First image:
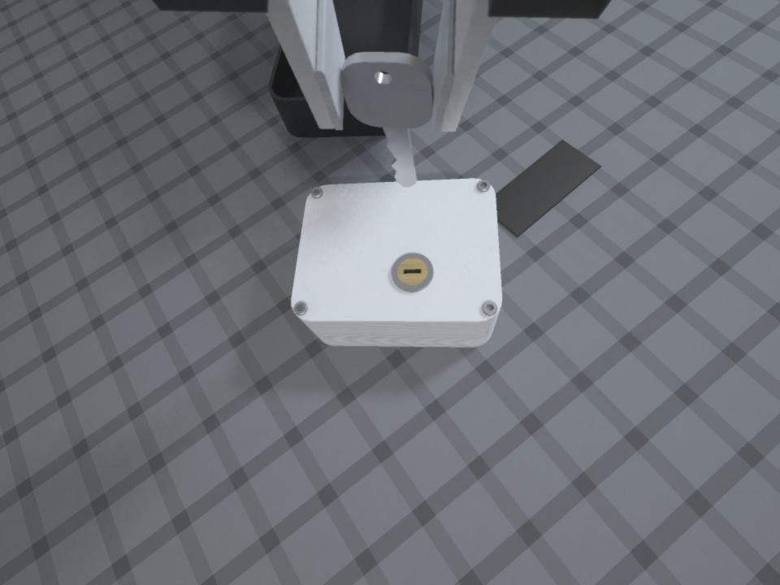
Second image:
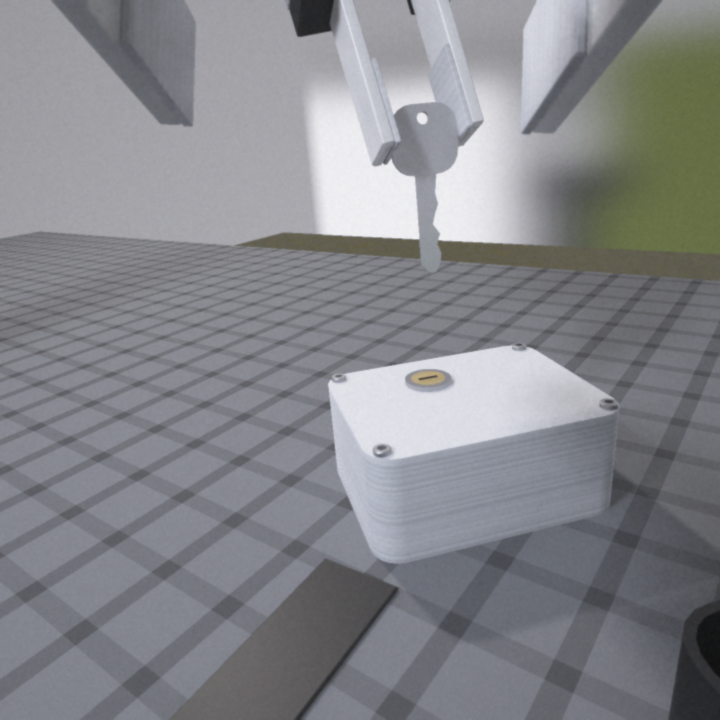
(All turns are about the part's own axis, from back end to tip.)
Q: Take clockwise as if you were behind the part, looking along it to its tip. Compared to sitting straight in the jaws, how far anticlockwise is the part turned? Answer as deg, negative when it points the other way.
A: -8
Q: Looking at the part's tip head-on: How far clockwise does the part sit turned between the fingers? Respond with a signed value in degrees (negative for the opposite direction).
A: -8
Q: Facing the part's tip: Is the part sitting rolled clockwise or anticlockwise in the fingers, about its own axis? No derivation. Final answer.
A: anticlockwise
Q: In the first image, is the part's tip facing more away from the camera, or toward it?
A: away
